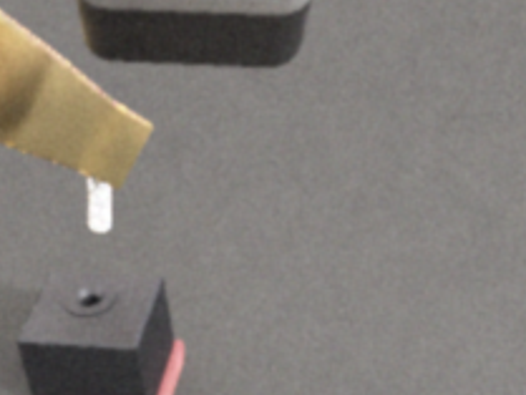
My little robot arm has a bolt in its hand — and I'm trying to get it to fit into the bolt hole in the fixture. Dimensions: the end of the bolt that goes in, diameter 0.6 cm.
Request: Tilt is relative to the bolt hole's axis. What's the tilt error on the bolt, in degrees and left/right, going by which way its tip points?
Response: 8.8° left
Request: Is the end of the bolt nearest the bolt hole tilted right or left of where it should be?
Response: left
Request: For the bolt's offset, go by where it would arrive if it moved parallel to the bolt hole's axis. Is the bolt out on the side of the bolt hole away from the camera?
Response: Yes
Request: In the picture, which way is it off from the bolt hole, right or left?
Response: right
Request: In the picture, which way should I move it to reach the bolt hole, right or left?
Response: left
